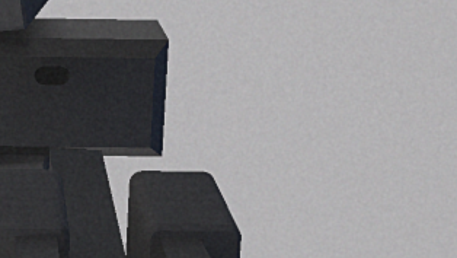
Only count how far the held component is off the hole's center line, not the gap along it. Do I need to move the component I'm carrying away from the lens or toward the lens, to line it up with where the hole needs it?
I need to move it toward the lens.

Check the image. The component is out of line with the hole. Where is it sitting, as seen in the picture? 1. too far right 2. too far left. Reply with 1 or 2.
1

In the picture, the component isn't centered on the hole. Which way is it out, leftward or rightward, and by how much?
Rightward, 1.2 mm

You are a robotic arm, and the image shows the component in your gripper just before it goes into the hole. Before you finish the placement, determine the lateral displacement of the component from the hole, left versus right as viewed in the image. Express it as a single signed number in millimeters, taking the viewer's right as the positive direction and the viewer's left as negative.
+1.2 mm
